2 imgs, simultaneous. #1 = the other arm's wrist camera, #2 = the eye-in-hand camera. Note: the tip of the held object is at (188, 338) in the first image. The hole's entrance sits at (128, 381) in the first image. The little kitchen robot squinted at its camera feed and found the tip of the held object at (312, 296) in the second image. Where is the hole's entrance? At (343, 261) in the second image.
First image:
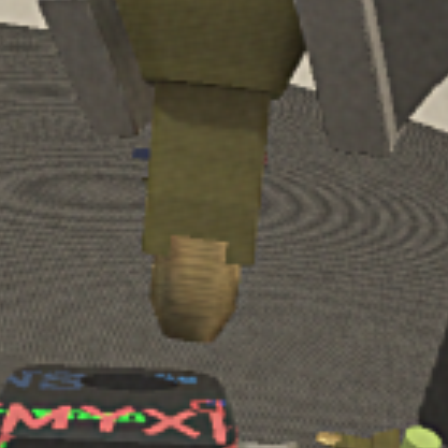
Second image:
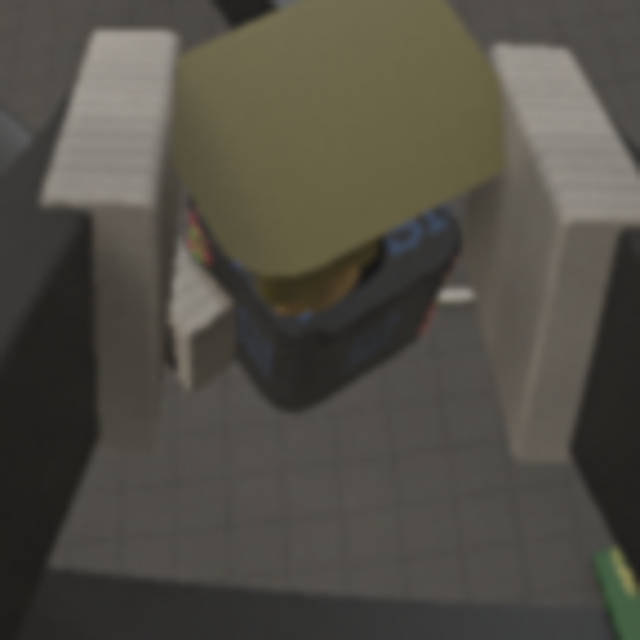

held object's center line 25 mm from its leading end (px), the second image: (322, 223)
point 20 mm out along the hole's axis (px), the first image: (133, 240)
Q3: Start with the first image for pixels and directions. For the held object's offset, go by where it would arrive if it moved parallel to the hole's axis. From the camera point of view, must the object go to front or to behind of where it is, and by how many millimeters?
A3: To front, 4 mm
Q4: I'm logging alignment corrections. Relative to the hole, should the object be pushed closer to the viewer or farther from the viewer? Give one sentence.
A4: It should be pushed closer to the viewer.
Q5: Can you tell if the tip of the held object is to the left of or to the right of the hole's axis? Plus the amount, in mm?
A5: 8 mm right
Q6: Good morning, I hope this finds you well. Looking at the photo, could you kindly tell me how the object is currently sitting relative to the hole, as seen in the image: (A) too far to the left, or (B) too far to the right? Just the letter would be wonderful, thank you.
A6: B
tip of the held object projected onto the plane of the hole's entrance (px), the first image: (186, 377)
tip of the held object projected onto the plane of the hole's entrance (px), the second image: (309, 312)
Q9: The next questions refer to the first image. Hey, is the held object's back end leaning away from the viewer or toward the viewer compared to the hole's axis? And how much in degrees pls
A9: 2° away
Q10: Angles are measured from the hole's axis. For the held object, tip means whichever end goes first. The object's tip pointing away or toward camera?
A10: toward
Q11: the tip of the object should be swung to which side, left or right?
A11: right
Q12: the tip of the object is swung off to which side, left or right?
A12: left
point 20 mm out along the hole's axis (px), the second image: (359, 195)
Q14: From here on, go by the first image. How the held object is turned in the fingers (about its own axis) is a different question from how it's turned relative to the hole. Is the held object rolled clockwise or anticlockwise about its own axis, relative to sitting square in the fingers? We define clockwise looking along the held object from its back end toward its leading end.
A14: anticlockwise
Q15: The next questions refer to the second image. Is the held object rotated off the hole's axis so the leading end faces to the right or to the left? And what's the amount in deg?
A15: 1° right
